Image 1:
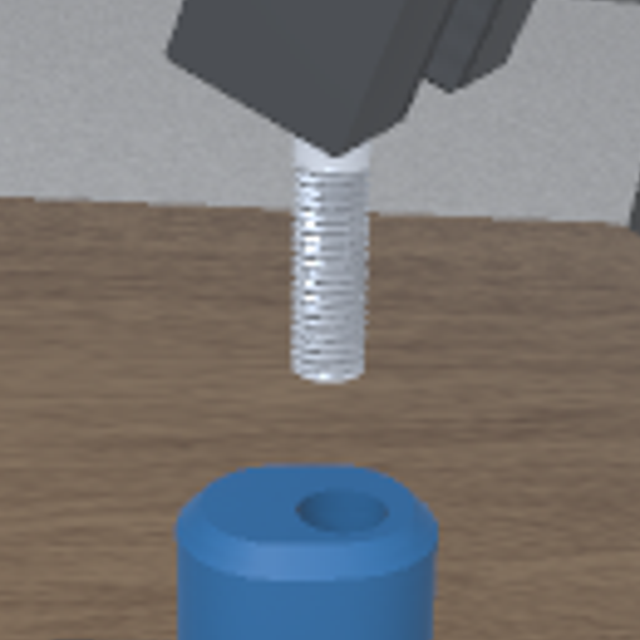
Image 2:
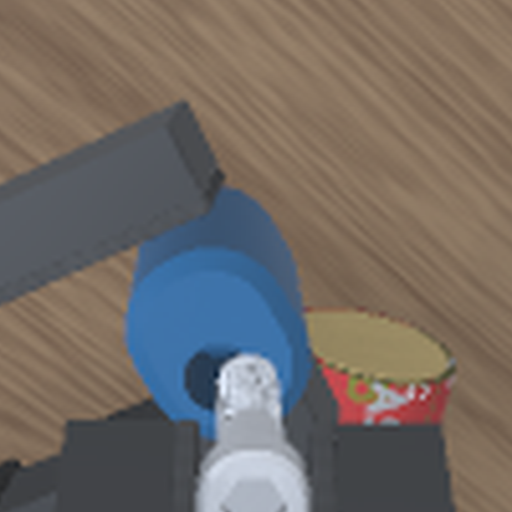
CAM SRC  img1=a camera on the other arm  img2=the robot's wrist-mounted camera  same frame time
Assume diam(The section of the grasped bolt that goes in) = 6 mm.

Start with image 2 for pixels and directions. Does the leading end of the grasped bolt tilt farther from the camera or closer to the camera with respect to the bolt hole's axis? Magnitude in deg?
1 degree farther

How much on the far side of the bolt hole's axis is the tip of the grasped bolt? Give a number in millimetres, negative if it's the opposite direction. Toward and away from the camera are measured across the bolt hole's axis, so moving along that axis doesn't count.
-2.8
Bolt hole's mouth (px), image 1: (342, 510)
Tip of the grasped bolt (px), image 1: (328, 368)
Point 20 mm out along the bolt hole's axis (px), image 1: (349, 276)
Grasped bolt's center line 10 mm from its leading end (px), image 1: (330, 249)
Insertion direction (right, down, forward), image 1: [-0.02, 0.92, 0.38]
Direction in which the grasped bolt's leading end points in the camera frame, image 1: [-0.01, 0.93, 0.38]
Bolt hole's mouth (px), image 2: (218, 378)
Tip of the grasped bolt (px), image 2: (248, 382)
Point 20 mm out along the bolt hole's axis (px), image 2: (218, 442)
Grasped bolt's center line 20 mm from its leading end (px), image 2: (251, 450)
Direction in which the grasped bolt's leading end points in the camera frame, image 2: [-0.02, -0.14, 0.99]
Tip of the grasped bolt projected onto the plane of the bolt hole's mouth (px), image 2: (246, 351)
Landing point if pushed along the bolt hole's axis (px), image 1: (324, 488)

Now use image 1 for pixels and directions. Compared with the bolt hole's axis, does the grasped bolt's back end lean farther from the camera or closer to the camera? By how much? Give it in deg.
0 degrees

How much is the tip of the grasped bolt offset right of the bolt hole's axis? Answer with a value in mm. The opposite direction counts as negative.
-1.5

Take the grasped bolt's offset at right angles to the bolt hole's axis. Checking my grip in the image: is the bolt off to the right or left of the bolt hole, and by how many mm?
Left, 1.5 mm
